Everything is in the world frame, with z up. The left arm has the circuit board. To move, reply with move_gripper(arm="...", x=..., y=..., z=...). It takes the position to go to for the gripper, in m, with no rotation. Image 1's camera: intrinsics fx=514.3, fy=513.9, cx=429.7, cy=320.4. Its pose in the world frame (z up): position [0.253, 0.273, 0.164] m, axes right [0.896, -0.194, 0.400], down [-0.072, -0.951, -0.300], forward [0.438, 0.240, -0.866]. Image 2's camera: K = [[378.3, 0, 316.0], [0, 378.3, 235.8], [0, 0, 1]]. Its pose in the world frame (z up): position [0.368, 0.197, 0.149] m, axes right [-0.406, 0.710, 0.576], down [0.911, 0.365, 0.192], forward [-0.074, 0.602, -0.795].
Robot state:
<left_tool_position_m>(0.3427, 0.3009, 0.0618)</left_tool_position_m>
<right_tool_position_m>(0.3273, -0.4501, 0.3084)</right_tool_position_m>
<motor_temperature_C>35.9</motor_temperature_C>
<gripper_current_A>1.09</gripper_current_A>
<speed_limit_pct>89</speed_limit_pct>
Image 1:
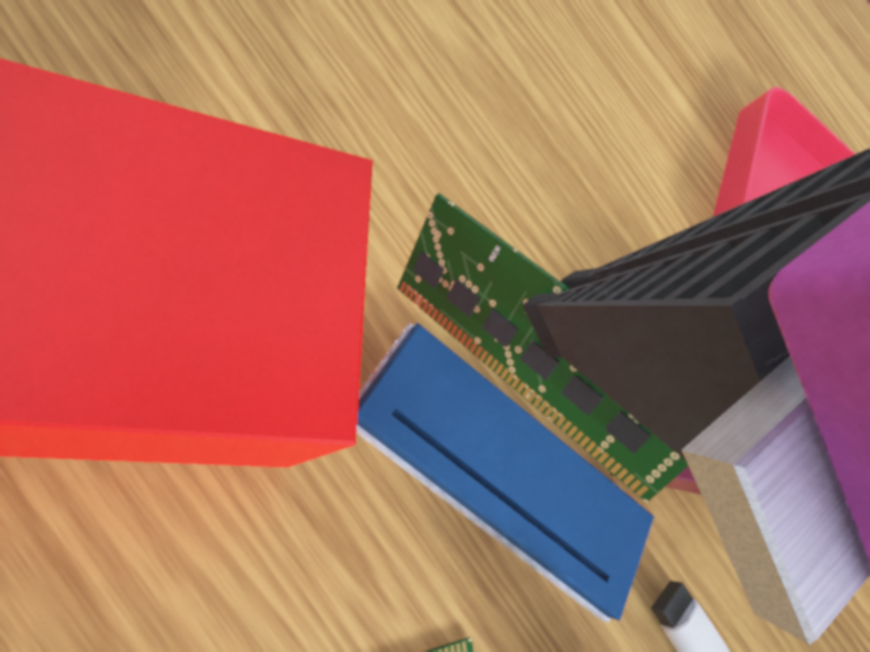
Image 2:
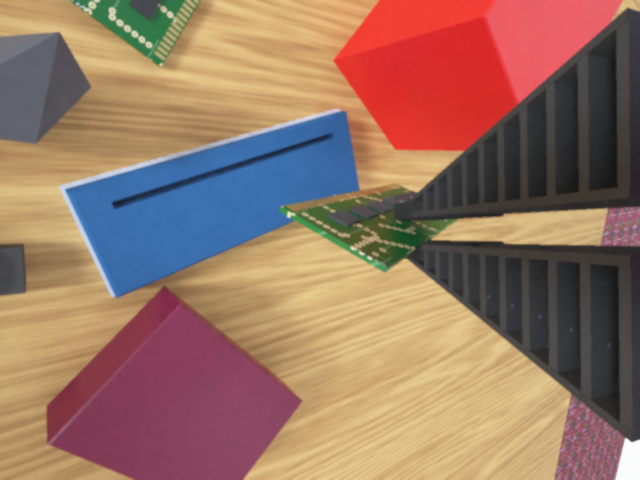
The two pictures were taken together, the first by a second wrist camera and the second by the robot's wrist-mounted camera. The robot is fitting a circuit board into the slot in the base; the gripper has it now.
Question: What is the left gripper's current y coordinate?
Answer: 0.3009
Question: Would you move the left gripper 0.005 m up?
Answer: move_gripper(arm="left", x=0.3427, y=0.3009, z=0.0668)
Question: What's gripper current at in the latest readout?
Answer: 1.09 A
